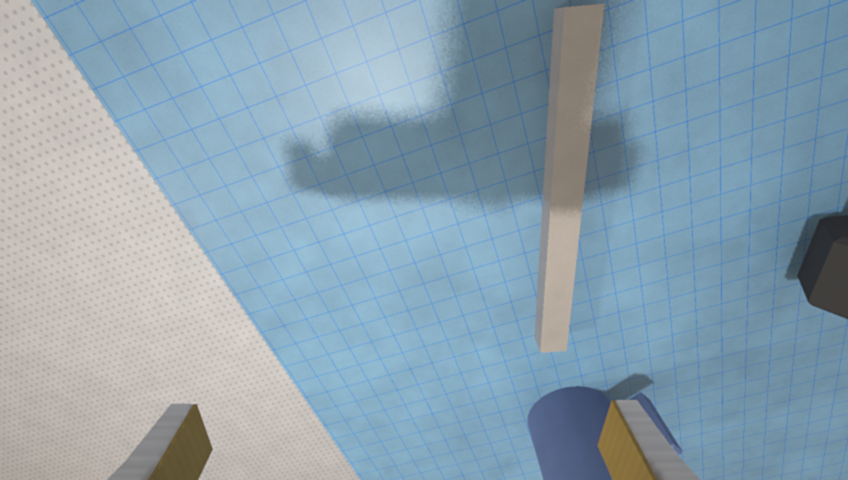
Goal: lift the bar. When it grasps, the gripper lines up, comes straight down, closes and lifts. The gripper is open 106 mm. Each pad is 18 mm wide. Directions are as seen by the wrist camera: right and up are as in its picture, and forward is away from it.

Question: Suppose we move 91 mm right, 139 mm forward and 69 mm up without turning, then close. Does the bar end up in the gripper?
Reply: Yes.

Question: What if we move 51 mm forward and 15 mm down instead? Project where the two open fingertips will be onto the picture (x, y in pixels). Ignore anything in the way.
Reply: (276, 403) and (546, 401)

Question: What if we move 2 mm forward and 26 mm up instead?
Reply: (209, 327) and (602, 325)

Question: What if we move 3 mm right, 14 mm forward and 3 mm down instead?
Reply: (239, 414) and (593, 411)

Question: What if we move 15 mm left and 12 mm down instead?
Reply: (150, 473) and (549, 468)
